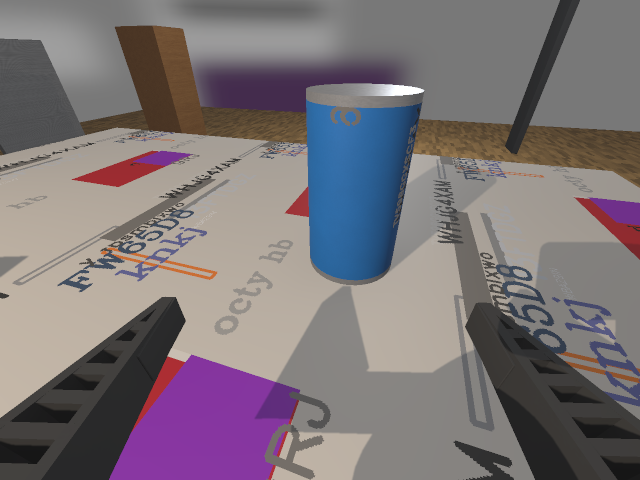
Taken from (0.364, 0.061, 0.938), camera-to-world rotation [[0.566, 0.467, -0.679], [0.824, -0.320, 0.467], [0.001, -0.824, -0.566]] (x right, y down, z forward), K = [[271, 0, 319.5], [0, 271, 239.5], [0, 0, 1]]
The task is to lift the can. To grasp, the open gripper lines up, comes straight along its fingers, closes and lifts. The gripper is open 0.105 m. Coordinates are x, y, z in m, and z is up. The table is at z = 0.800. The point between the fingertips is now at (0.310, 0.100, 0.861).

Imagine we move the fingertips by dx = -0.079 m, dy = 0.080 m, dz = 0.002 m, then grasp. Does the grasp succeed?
Yes.
